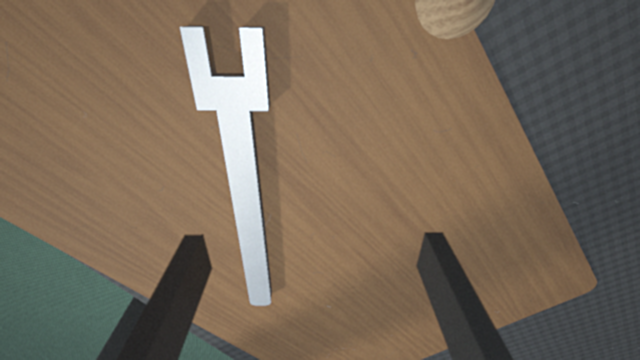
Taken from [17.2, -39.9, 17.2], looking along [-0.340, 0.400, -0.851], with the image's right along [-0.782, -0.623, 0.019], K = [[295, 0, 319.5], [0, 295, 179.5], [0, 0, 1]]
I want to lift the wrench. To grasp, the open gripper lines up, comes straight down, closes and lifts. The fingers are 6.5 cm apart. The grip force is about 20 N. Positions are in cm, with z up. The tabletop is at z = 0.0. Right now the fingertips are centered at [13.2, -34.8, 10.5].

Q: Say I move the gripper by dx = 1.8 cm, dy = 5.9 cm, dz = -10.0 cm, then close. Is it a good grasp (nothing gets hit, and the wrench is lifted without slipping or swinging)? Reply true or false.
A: true

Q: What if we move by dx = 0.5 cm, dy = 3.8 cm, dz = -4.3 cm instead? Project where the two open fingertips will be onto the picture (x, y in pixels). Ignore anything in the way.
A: [190, 225] and [325, 224]
